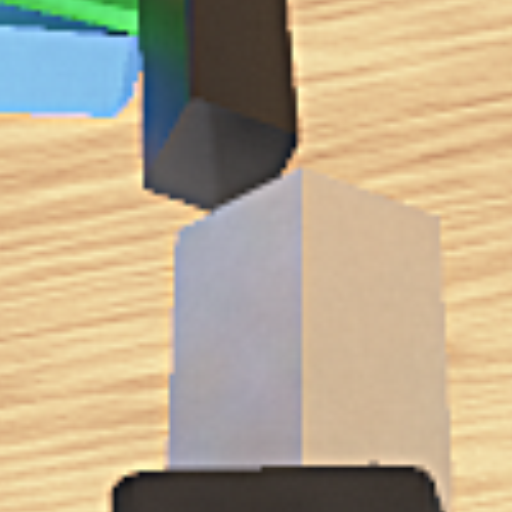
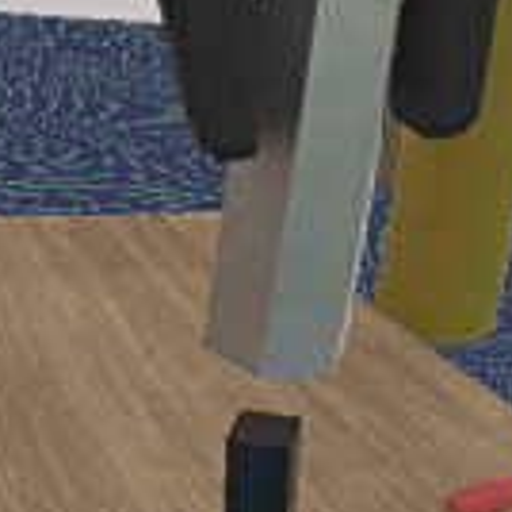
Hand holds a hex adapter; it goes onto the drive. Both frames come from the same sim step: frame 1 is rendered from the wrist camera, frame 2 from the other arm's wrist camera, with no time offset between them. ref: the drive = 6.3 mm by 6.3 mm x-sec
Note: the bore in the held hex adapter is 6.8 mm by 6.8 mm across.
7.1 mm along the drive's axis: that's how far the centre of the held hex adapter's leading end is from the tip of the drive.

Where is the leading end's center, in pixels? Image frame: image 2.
(274, 347)
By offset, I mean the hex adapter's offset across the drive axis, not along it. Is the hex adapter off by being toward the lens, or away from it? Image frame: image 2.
Away from the lens, 5 mm.
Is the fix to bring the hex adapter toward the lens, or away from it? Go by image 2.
Toward the lens, 5 mm.
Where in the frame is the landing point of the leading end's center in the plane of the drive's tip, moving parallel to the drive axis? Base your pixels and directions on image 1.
(304, 187)
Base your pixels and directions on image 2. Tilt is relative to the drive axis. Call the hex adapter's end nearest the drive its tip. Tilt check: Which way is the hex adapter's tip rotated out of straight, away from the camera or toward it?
The tip is rotated 2° away from the camera.
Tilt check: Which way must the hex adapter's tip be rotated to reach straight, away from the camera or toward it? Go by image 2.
The tip must be rotated 2° toward the camera.
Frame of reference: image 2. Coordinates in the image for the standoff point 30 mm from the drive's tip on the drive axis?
(276, 147)
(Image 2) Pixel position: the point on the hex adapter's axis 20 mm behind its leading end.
(305, 166)
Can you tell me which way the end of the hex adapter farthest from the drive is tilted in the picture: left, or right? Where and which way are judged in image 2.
Right
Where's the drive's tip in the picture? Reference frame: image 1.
(221, 162)
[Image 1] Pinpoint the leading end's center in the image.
(312, 273)
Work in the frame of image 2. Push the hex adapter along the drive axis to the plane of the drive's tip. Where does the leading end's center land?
(272, 405)
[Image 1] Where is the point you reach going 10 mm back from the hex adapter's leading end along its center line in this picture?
(312, 420)
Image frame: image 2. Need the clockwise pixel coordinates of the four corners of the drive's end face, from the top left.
(241, 408), (303, 417), (290, 448), (224, 439)
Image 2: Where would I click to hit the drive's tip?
(264, 428)
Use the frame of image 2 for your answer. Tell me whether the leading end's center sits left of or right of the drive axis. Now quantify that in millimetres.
1 mm right
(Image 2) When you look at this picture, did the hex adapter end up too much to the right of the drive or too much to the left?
right
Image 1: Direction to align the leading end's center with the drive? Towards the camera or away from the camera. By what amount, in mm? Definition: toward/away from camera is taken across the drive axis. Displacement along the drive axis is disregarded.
2 mm towards
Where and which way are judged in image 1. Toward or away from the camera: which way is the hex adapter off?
Away from the camera
